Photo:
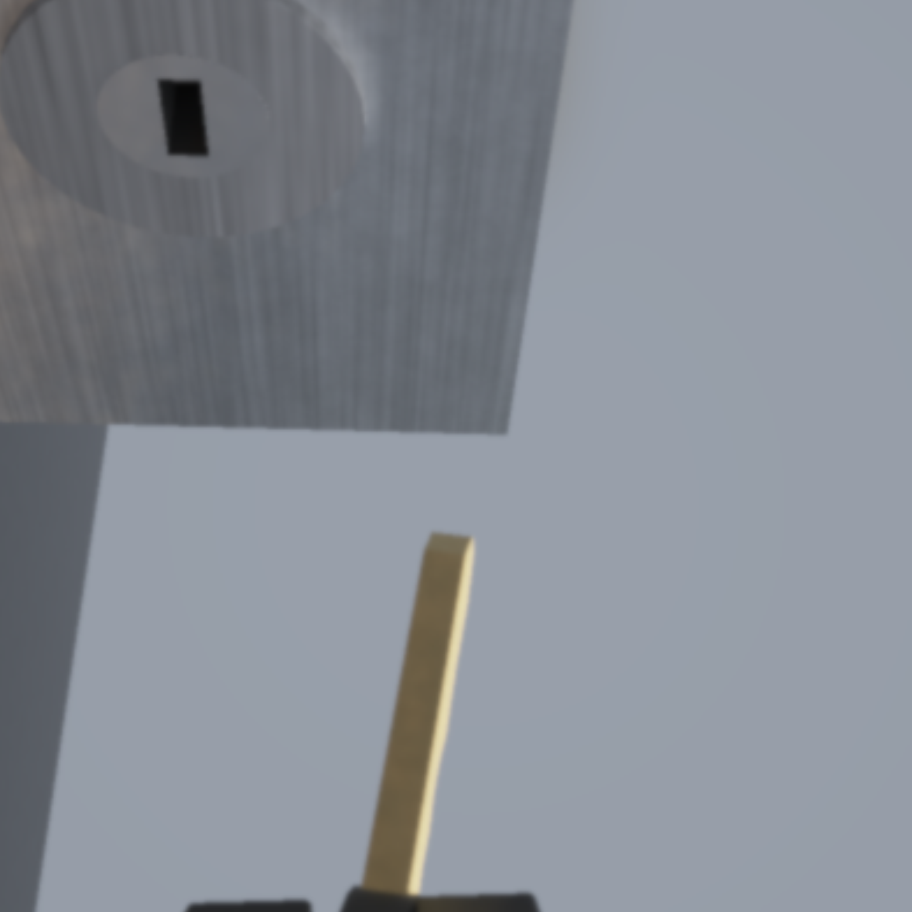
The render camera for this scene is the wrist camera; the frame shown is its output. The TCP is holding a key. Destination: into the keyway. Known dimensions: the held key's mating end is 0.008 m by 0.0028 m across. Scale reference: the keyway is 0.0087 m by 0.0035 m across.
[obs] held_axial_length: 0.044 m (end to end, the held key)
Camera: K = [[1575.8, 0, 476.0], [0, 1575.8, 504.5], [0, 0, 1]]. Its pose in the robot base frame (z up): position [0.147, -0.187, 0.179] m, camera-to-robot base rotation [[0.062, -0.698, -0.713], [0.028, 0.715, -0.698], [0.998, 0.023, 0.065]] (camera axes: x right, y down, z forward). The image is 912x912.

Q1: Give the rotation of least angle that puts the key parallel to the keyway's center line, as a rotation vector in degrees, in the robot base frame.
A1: [9, 2, 0]

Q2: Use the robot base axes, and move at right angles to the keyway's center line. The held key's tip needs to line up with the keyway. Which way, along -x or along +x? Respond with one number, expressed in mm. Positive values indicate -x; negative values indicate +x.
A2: 3.2

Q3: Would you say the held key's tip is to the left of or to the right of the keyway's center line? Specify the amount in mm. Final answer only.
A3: Right, 21.5 mm

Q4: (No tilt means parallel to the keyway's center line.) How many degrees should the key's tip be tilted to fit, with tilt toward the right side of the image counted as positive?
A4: -9°

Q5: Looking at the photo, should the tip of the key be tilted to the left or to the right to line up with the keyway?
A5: To the left.

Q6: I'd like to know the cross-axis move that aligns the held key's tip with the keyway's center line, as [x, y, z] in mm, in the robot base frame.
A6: [-3.2, -0.8, -21.8]

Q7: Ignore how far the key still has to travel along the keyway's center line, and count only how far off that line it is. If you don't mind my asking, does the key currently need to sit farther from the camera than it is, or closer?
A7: farther

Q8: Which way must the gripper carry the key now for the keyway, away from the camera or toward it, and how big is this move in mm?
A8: Away from the camera, 4.6 mm.

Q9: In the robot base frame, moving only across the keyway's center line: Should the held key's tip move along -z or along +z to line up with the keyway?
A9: -z

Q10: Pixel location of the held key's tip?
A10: [452, 543]

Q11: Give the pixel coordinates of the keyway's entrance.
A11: [183, 118]

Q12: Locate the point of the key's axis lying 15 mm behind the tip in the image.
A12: [417, 747]

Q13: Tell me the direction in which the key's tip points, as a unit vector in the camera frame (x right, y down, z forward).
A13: [0.14, -0.84, 0.52]

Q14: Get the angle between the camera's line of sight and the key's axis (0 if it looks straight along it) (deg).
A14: 60°

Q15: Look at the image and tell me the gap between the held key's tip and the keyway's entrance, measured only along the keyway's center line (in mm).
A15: 41.4 mm

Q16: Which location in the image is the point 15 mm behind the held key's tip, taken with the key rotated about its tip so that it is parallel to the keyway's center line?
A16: [454, 750]

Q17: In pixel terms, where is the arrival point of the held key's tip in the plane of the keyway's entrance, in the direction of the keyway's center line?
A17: [450, 99]
